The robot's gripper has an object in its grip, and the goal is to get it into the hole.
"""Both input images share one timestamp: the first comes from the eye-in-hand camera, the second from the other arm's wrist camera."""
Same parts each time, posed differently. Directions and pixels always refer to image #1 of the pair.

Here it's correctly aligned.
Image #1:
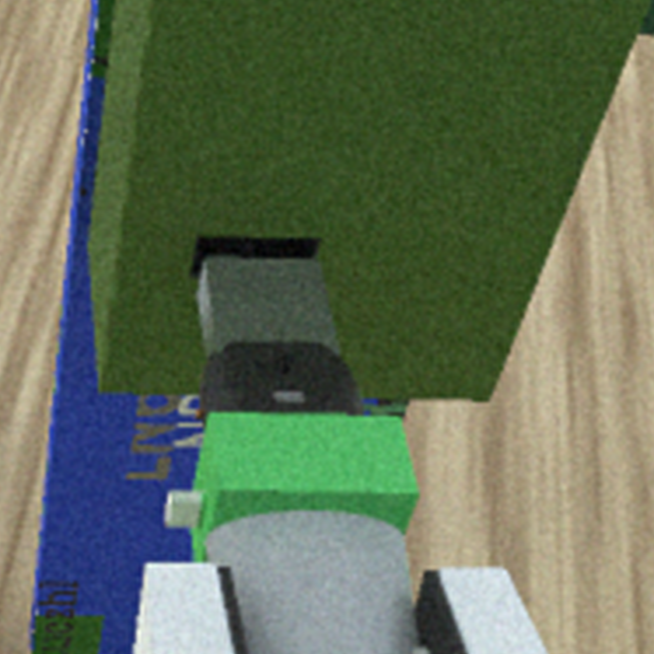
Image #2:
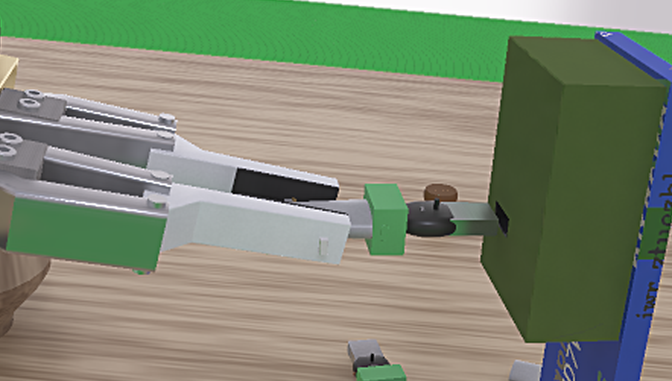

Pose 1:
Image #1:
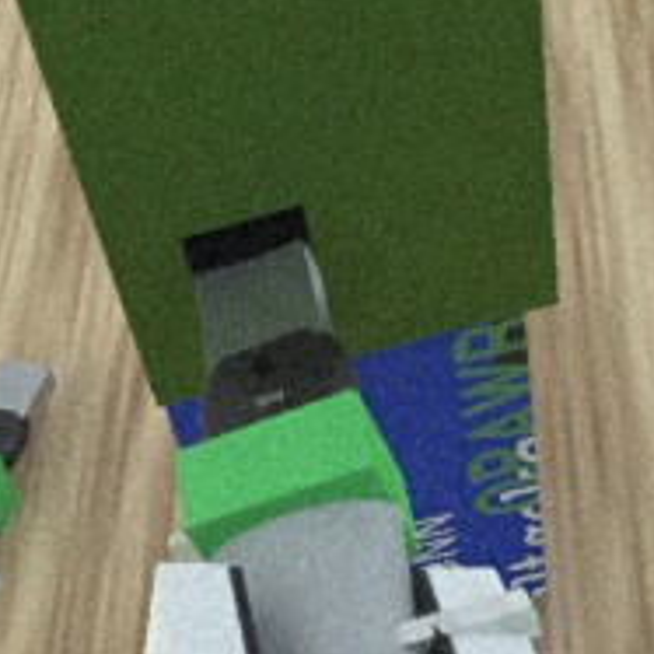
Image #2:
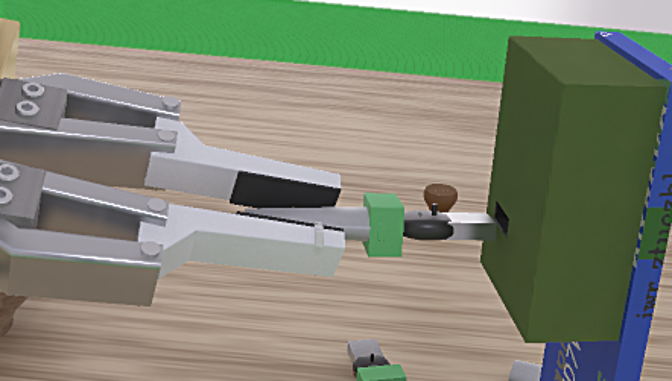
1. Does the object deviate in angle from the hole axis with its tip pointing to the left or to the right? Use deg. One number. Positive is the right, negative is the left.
3
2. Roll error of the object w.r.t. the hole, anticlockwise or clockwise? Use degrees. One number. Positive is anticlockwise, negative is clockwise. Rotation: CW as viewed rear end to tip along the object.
11
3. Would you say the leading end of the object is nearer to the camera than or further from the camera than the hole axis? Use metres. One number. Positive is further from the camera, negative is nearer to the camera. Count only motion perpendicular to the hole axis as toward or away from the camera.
0.0025
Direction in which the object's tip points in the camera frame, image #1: [-0.01, -0.76, 0.65]
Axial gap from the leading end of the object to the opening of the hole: 0.0027 m

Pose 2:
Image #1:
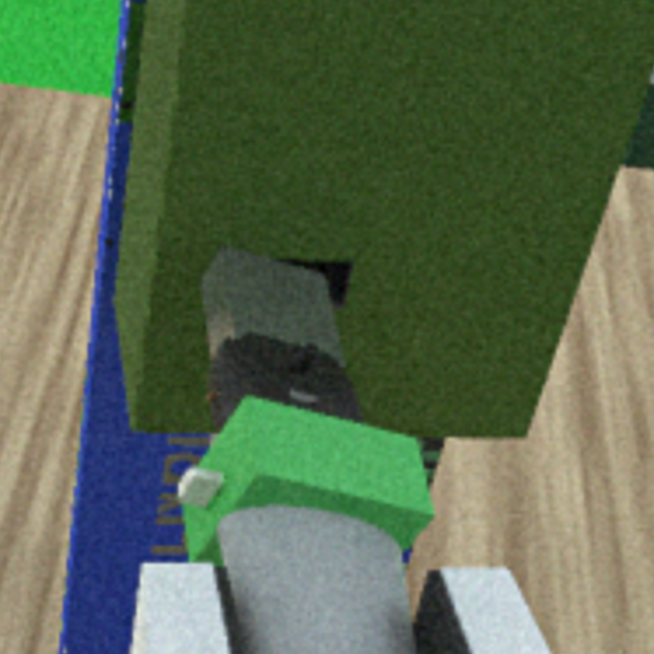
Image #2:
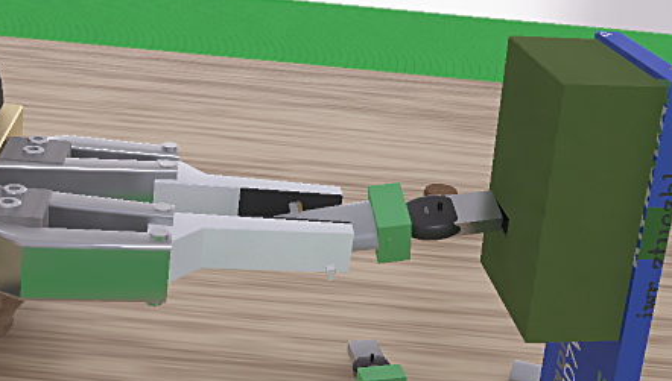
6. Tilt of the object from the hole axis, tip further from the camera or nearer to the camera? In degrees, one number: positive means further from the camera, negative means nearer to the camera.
-7
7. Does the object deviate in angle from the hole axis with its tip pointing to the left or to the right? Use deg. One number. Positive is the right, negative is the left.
3
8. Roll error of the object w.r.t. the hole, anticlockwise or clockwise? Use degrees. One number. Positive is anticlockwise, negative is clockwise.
-17
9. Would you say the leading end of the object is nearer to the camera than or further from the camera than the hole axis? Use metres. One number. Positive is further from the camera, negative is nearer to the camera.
-0.0024
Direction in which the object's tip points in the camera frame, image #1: [-0.01, -0.76, 0.65]
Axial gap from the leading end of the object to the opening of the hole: 0.0006 m

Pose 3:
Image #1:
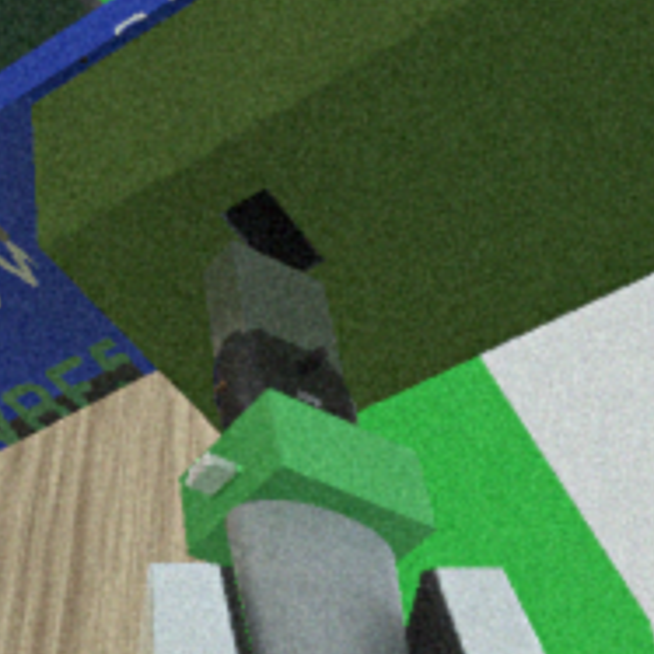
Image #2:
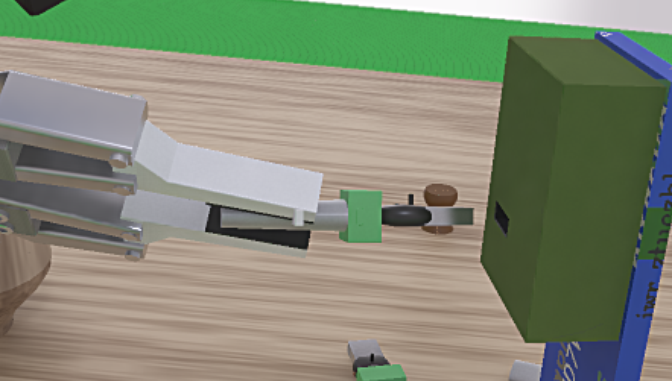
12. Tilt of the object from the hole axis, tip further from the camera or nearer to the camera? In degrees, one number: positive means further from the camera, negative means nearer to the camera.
0
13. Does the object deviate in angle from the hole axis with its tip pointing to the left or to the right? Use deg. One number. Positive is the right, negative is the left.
0
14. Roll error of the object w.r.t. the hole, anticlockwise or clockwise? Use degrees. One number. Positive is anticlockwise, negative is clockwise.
23
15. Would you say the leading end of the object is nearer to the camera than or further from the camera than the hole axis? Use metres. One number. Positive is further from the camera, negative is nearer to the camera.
-0.0030
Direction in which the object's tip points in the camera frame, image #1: [-0.01, -0.76, 0.65]
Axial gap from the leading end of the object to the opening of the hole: 0.0089 m

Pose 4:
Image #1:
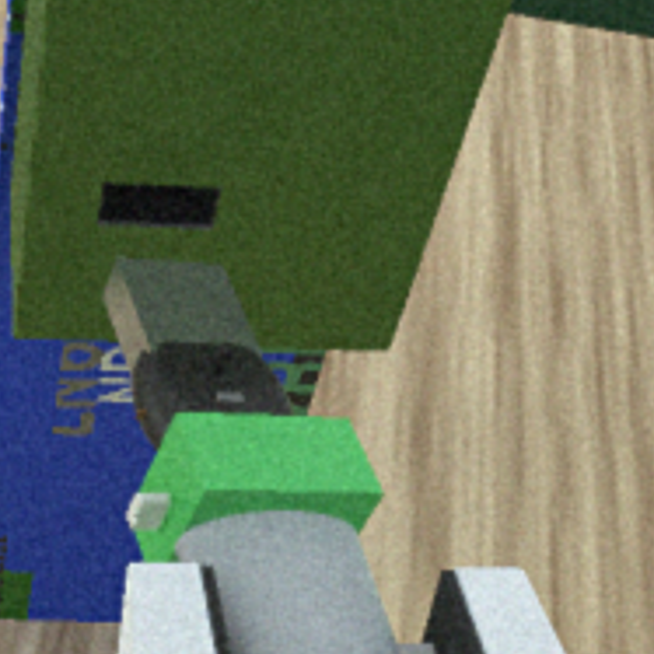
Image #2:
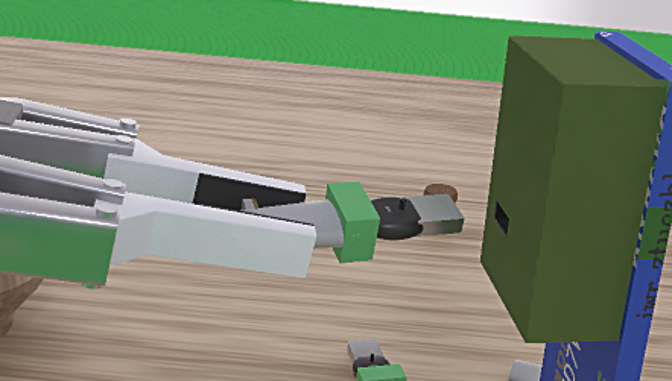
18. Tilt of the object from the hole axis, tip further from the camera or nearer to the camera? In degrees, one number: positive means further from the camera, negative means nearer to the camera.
-2
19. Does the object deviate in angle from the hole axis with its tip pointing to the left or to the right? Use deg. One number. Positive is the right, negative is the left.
-11
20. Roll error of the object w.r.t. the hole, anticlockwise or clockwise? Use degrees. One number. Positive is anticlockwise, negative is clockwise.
-11
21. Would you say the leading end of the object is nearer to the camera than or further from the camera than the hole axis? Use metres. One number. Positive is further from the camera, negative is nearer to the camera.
-0.0016
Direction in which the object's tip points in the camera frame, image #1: [-0.20, -0.75, 0.63]
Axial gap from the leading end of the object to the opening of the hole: 0.0137 m

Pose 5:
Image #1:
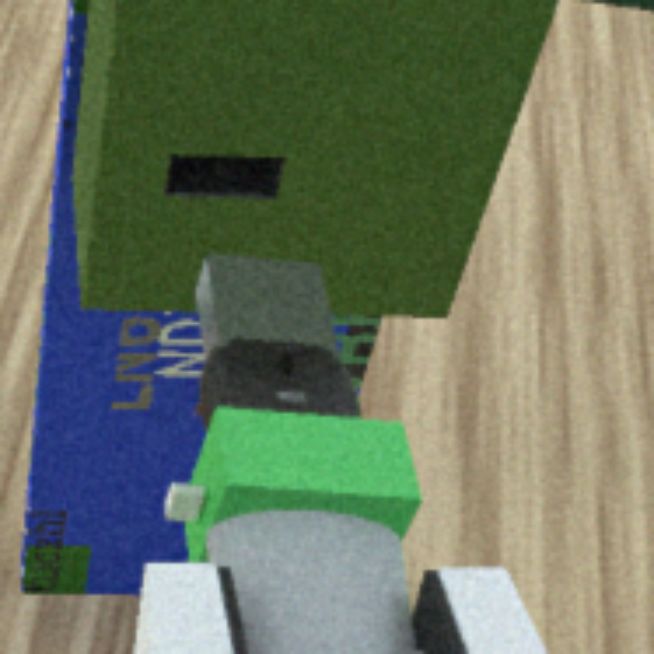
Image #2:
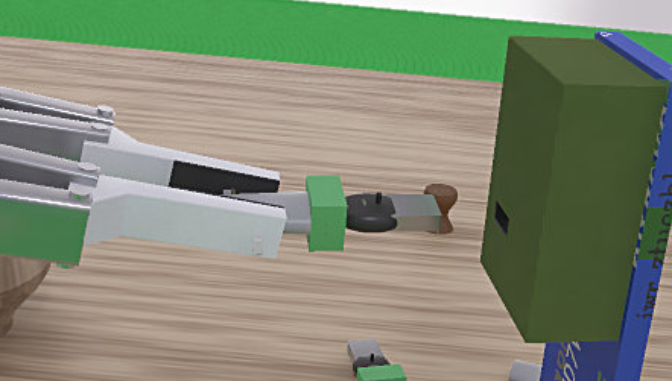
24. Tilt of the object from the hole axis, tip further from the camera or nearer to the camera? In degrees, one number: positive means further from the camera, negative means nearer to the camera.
0
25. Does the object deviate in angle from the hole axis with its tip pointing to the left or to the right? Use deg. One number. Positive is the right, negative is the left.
0
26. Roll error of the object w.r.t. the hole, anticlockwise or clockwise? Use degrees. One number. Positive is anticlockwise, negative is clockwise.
-5
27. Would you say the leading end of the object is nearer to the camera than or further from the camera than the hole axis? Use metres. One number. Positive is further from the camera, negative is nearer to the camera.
-0.0020
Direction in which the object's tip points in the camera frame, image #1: [-0.01, -0.76, 0.65]
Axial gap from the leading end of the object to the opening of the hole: 0.0197 m
